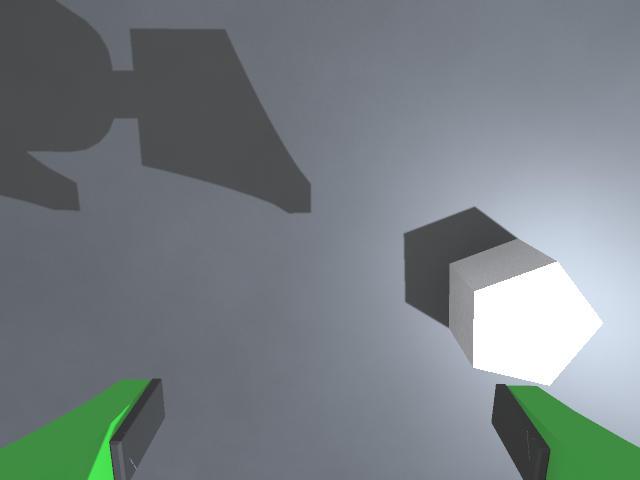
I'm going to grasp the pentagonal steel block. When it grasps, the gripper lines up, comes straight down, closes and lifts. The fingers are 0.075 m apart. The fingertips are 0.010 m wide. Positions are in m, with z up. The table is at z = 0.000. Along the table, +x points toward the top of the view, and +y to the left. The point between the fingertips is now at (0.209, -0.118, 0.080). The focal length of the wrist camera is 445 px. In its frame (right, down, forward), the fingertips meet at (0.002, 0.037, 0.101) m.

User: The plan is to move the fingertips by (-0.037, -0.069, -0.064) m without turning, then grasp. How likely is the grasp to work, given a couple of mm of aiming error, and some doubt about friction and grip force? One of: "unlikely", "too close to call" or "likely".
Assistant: unlikely

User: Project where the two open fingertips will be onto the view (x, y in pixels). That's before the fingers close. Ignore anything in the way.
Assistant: (407, 385) and (602, 388)

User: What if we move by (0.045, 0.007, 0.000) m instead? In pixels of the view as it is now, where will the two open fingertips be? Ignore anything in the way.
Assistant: (110, 201) and (478, 206)

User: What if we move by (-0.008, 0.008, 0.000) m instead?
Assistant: (134, 427) and (456, 432)
